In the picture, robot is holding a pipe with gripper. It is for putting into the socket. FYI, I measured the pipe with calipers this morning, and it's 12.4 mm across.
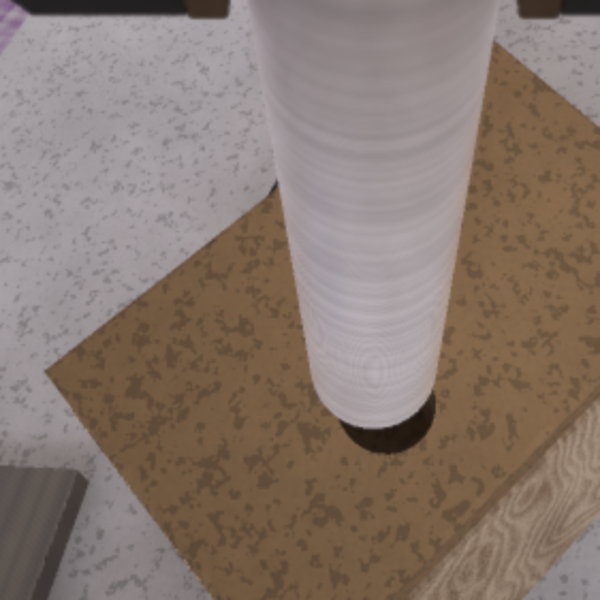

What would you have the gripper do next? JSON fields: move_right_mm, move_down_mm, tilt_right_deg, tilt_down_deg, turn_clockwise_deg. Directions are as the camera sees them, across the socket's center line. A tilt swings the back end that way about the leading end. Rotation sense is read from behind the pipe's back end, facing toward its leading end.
{"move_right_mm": 1.7, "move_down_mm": -5.9, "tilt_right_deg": 0, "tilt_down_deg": 0, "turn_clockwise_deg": 0}
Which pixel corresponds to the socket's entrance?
[386, 402]
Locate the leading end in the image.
[373, 364]
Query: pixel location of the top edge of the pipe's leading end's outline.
[373, 304]
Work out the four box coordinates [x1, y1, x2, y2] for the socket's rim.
[336, 354, 435, 454]
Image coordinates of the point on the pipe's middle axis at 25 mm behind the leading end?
[373, 263]
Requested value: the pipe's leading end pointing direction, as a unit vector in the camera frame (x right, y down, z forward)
[0.00, 0.54, 0.84]
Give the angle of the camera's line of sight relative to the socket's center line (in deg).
16 degrees
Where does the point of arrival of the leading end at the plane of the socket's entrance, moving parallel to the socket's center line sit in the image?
[373, 449]
